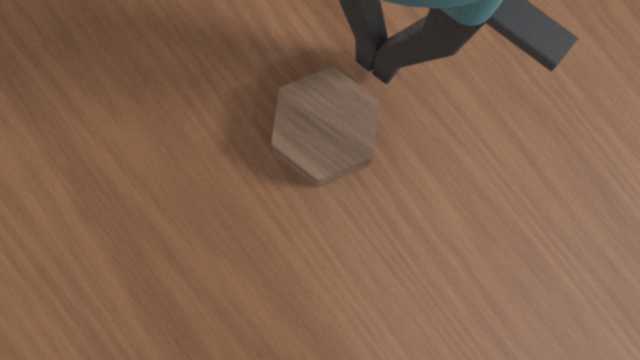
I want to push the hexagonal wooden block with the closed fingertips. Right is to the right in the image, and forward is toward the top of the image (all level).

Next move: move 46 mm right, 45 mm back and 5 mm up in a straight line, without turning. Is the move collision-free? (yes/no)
yes
